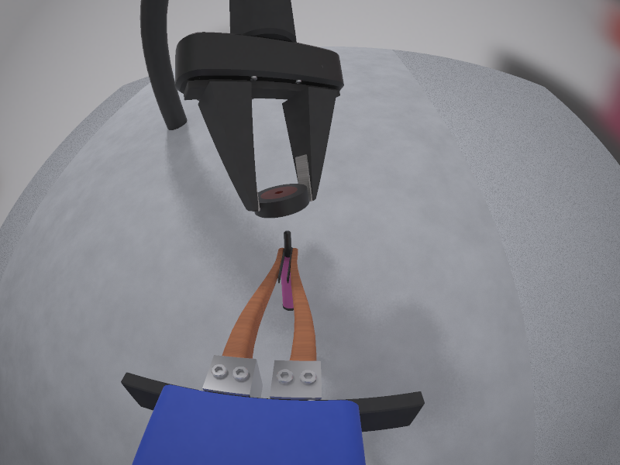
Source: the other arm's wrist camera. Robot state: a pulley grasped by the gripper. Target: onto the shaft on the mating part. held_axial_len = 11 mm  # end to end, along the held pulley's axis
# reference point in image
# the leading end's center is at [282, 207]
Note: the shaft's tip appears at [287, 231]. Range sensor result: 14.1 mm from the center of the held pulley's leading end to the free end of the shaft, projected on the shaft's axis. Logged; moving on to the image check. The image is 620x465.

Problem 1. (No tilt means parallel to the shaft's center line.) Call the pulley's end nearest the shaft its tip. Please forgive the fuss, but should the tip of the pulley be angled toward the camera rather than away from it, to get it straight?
Yes
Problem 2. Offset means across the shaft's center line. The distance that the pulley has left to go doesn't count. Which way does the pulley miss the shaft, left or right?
left
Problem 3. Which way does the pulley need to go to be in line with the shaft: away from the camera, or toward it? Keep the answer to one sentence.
It needs to go toward the camera.
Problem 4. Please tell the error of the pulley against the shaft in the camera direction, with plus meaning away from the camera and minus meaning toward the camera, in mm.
+12.0 mm
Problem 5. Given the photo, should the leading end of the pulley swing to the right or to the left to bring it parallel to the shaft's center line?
Left
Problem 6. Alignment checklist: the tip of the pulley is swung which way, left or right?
right
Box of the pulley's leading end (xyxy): [254, 197, 309, 218]
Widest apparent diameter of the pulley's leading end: 56 px
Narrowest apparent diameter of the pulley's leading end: 18 px
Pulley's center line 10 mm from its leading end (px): [279, 193]
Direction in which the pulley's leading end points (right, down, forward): [0.16, 0.89, 0.43]
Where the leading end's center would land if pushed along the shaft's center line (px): [282, 225]
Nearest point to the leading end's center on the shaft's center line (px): [286, 211]
